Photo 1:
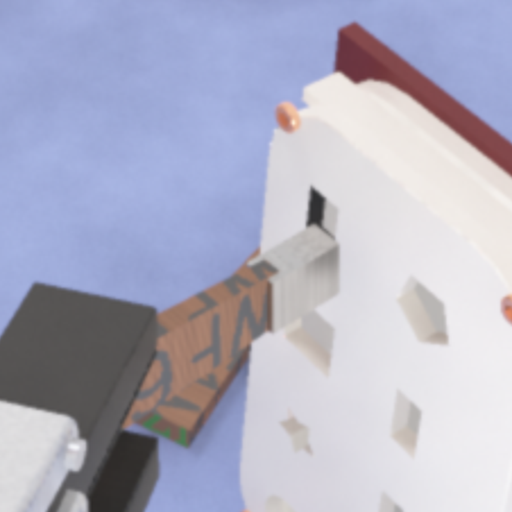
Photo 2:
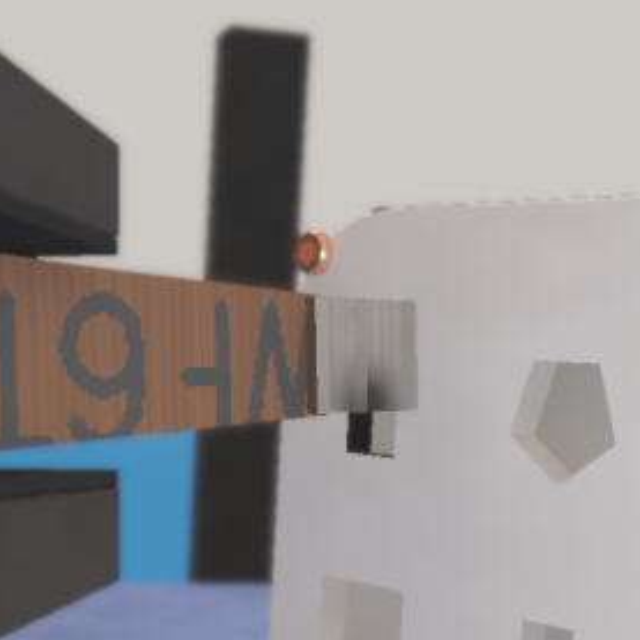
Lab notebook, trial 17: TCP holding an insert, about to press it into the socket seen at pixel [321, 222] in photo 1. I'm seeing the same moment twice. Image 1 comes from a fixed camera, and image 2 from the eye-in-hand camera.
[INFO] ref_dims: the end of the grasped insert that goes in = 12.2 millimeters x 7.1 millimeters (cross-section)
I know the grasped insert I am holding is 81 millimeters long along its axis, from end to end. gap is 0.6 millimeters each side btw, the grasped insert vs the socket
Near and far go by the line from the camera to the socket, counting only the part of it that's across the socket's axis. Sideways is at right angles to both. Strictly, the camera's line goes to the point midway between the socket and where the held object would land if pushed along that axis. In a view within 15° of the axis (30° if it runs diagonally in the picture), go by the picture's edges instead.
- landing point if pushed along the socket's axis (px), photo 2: (450, 360)
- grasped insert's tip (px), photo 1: (327, 258)
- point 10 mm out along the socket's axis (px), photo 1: (281, 243)
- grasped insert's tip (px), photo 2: (394, 356)
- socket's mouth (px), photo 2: (372, 401)
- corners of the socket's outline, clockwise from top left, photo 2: (352, 346), (400, 349), (393, 458), (345, 452)
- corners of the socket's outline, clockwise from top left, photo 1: (310, 184), (338, 208), (332, 260), (304, 235)
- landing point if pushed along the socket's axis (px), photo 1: (366, 237)
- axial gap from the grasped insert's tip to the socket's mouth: 9.6 mm
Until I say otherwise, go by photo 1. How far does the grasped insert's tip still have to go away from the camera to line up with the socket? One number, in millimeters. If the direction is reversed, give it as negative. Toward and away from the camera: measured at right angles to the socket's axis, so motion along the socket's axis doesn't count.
11.9
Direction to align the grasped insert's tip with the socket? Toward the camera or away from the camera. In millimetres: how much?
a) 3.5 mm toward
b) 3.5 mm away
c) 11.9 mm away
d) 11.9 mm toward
c
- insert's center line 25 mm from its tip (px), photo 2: (232, 355)
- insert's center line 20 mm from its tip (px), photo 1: (244, 308)
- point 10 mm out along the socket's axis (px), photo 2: (314, 400)
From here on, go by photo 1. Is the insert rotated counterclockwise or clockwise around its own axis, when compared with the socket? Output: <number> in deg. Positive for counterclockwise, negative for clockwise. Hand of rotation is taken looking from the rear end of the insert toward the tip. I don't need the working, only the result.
4
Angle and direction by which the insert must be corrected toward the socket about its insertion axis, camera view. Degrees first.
4° clockwise
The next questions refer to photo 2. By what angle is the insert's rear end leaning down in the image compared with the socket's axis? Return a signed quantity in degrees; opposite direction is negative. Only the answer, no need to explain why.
2
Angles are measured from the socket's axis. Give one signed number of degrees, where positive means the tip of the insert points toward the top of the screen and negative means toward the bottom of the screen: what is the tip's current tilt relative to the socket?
2
